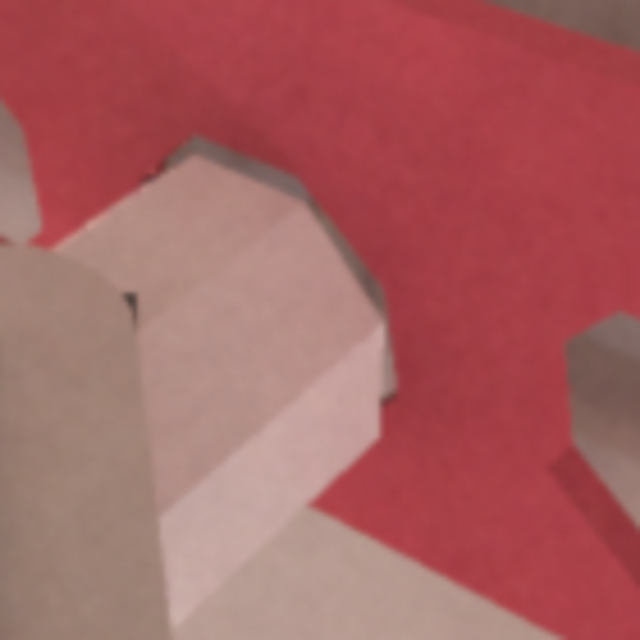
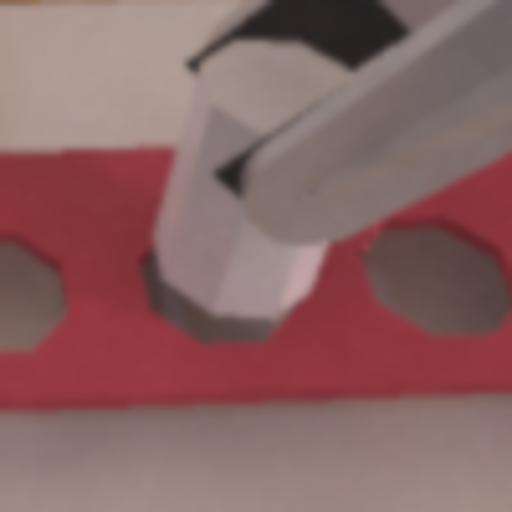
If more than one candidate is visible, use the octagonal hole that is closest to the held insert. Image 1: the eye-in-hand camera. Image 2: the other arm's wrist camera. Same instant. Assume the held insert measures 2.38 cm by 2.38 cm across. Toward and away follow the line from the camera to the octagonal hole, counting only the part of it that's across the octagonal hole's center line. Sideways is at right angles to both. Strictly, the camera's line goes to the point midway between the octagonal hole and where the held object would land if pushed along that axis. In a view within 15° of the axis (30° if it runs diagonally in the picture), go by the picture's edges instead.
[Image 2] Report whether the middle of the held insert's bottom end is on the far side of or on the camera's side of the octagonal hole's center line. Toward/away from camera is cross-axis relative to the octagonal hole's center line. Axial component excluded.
Far side
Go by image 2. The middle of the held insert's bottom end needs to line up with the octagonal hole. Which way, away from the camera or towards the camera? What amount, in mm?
1.5 mm towards
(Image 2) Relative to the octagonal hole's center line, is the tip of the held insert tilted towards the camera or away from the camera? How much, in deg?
9 degrees towards
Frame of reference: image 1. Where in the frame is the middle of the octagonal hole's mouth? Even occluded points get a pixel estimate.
[263, 286]
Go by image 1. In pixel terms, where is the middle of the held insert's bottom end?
[245, 316]
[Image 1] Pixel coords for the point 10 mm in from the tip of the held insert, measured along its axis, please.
[162, 383]
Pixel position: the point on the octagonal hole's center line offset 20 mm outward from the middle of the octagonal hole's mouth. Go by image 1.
[82, 441]
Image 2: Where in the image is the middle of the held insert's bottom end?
[230, 262]
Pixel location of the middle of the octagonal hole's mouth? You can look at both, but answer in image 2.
[216, 282]
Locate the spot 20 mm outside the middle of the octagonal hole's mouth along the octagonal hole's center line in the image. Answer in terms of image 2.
[238, 203]
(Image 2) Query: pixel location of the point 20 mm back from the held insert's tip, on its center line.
[260, 170]
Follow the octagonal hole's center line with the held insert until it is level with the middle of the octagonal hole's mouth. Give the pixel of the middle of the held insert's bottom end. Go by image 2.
[226, 277]
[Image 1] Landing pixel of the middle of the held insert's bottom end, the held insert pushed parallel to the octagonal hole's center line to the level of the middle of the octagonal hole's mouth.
[280, 286]
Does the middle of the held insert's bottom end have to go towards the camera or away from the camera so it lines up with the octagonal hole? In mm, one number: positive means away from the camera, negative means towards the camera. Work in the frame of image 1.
1.8
